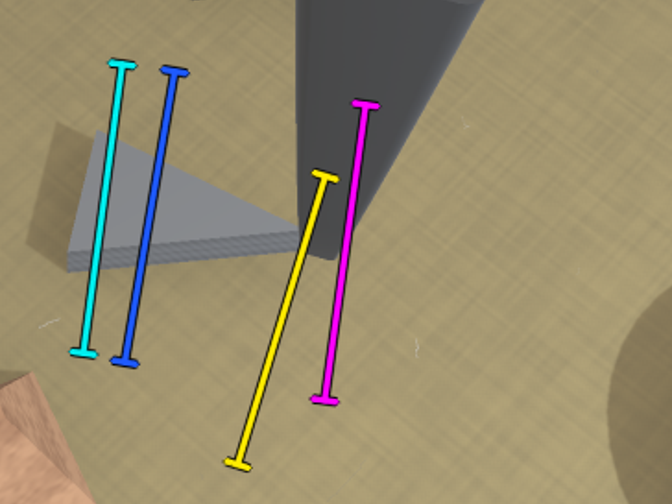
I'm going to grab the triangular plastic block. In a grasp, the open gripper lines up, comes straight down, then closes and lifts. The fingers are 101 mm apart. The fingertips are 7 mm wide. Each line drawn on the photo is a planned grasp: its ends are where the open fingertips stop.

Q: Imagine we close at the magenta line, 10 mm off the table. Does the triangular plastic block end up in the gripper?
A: No
